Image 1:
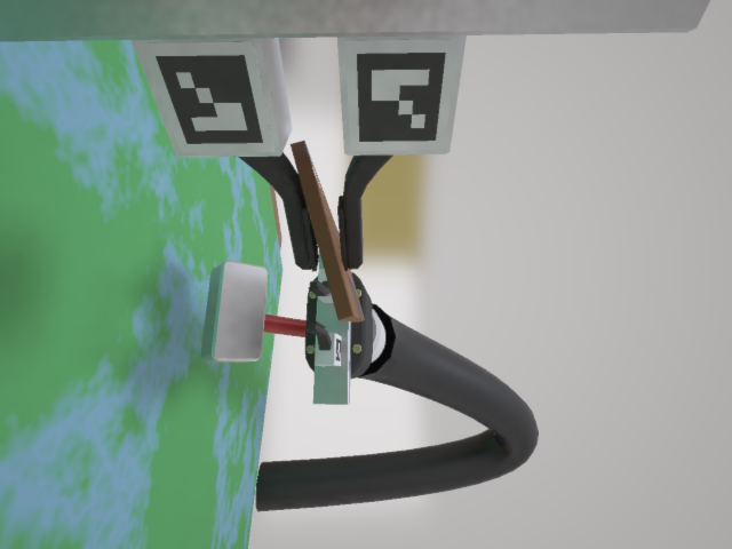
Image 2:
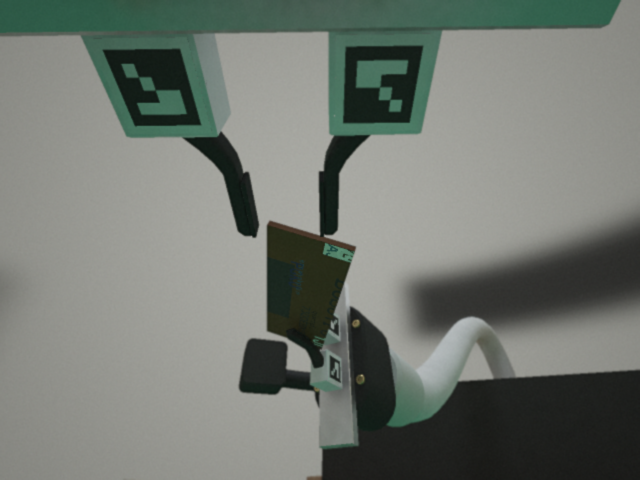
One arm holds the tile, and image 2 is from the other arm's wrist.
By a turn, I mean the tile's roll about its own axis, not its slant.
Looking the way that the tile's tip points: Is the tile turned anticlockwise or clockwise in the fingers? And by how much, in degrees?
16° anticlockwise

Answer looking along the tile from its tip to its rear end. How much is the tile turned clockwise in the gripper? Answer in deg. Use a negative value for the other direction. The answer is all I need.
16

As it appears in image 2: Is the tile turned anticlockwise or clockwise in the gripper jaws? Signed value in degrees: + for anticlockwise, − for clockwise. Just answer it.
-16

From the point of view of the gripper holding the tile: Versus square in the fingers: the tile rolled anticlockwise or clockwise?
Anticlockwise
